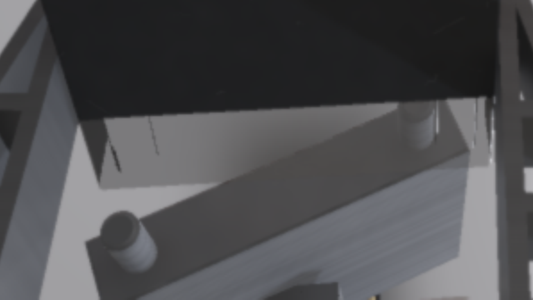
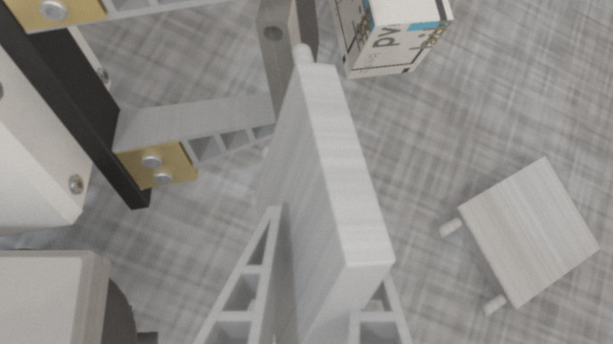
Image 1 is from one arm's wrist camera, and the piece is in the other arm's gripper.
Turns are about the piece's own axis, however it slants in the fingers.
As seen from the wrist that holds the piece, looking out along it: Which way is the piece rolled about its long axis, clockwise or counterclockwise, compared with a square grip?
clockwise

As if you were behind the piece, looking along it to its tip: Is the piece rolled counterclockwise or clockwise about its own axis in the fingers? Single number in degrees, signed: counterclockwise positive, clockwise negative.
-20

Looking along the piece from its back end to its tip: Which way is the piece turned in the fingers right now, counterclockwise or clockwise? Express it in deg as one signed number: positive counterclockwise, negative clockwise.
-20

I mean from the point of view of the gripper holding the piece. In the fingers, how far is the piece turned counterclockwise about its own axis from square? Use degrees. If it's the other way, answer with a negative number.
-20
